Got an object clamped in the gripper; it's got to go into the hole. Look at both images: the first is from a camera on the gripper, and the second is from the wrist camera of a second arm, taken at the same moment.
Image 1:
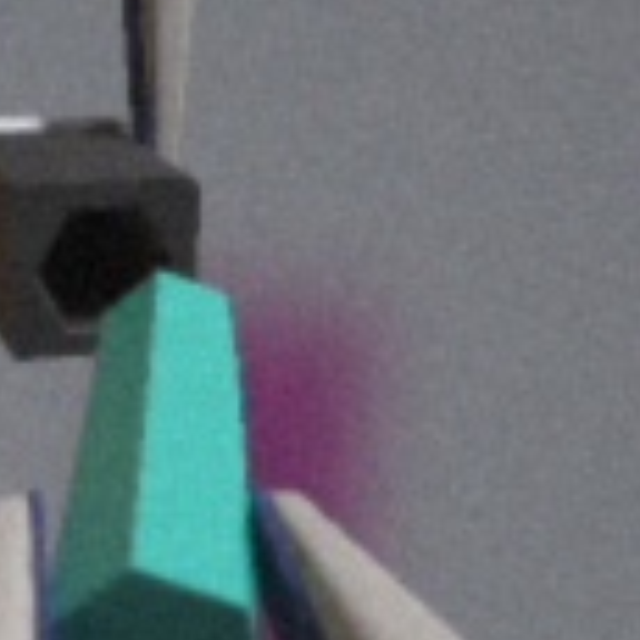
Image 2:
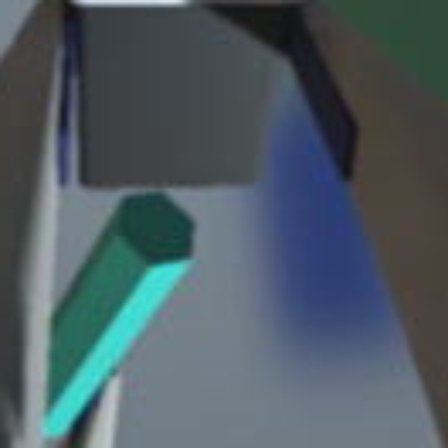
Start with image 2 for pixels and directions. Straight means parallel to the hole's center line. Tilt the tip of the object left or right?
Left
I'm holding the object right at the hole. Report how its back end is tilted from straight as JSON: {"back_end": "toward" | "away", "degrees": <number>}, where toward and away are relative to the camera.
{"back_end": "toward", "degrees": 3}
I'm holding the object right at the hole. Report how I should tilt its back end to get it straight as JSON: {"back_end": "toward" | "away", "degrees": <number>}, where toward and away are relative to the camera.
{"back_end": "away", "degrees": 3}
